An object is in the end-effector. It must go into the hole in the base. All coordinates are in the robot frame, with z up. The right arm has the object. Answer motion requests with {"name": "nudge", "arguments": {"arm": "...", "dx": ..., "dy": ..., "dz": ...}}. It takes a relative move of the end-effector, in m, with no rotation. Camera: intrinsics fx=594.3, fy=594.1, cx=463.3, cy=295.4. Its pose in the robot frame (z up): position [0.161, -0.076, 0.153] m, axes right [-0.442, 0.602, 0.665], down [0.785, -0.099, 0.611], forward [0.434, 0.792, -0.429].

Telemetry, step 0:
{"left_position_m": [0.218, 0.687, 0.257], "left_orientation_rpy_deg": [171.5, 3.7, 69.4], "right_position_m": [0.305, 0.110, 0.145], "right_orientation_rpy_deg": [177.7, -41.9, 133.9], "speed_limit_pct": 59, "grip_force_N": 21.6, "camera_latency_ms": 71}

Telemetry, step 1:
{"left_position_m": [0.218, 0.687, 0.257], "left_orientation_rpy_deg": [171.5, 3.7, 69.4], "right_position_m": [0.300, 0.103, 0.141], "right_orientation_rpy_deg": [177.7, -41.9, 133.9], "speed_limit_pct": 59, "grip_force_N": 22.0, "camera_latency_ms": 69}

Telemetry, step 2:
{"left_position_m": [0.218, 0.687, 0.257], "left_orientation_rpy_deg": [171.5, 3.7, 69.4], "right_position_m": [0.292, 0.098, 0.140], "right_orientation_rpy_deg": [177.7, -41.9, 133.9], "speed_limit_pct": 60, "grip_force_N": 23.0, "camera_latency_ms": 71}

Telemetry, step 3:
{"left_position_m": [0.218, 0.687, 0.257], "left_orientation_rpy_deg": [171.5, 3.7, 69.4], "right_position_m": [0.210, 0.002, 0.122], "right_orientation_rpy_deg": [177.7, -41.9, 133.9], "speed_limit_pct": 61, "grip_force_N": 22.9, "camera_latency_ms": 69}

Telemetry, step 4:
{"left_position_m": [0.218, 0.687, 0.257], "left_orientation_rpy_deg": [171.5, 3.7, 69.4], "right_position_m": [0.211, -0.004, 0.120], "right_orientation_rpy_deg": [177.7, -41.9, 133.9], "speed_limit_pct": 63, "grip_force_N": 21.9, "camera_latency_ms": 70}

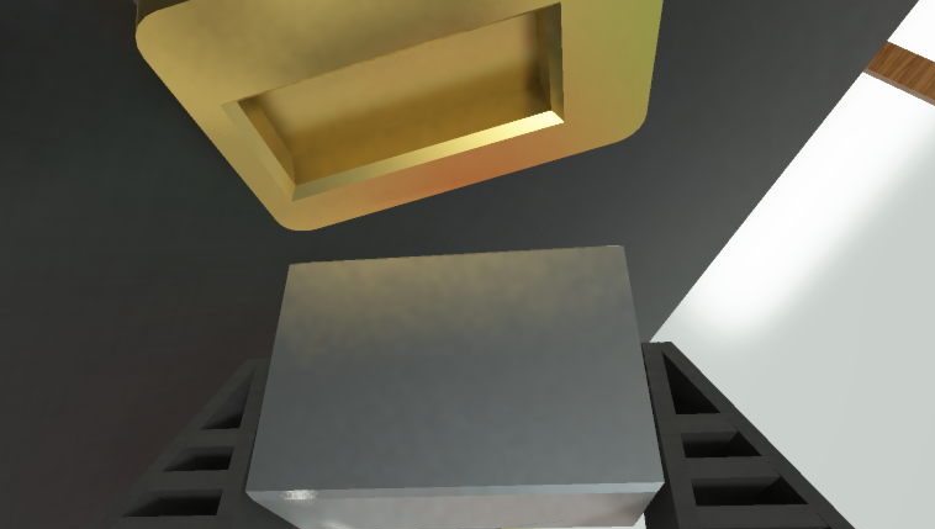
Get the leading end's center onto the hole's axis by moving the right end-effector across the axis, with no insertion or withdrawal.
{"name": "nudge", "arguments": {"arm": "right", "dx": -0.006, "dy": -0.008, "dz": 0.000}}
